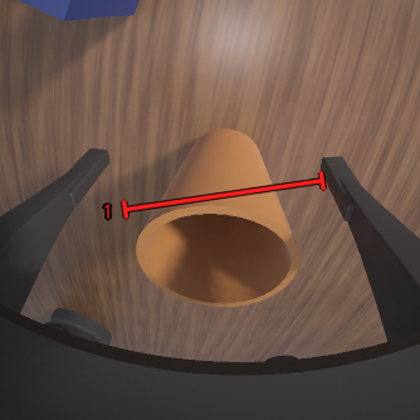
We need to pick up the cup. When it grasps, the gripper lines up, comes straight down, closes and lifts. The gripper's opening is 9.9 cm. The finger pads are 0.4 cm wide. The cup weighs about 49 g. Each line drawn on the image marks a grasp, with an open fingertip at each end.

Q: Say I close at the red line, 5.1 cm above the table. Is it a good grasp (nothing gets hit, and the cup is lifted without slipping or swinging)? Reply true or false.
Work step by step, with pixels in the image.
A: Open fingertips: (125, 209) and (322, 180)
Way in: clear.
The fingers overlap it by 3.5 cm from their tips.
Width at the pads: 6.2 cm
Once gripped, the pads press on it about 10° from head-on.
Weight: about 49 g
Center of mass: (222, 200), 0.8 cm horizontally from the middle of where it's gripped
The pads can hold that.
Answer: true
